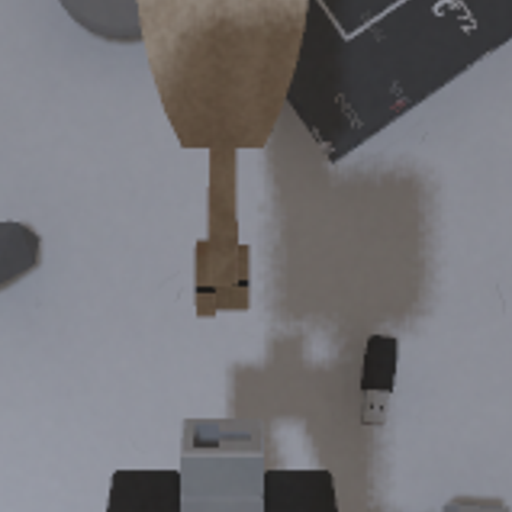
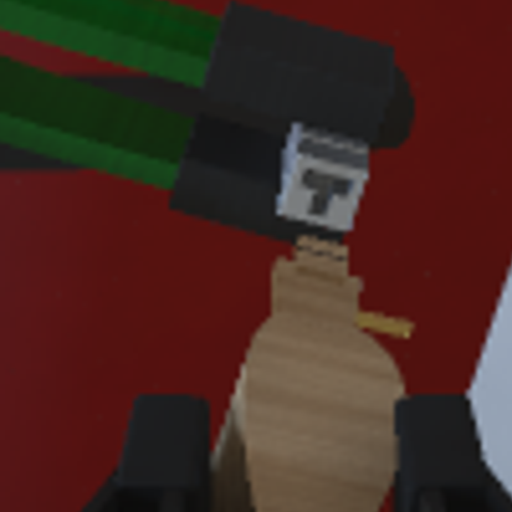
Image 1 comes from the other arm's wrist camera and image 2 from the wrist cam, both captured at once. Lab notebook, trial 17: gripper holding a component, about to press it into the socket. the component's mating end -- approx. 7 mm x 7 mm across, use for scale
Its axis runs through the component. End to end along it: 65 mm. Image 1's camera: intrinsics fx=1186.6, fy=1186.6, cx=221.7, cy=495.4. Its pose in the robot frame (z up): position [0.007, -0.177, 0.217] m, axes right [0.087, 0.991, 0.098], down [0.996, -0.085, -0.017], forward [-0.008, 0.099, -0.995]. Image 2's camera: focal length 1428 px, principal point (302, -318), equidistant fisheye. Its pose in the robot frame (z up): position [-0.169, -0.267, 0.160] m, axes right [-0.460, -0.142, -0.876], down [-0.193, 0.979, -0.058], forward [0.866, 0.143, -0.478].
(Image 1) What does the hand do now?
It's lined up and straight, so slide it straight in.
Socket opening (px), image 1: (222, 435)
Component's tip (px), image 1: (222, 308)
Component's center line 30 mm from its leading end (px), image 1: (222, 71)
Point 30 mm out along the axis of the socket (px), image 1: (222, 225)
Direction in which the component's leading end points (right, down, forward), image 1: [0.00, 0.87, 0.49]
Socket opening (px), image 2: (322, 195)
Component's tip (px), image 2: (317, 259)
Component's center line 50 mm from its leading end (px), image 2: (300, 486)
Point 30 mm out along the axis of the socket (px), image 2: (315, 302)
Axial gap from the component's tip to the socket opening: 1.88 cm
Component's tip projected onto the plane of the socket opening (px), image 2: (321, 195)
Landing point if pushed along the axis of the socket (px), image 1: (222, 435)
